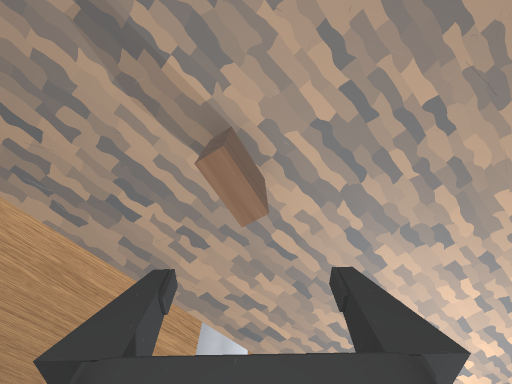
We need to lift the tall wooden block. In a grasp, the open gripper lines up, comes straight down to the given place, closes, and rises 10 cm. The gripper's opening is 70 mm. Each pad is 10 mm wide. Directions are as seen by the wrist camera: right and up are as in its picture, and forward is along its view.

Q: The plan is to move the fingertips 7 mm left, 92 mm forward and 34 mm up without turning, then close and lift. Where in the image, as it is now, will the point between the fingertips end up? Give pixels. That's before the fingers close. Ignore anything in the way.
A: [246, 197]

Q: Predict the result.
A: It's held firmly, and lifts cleanly.
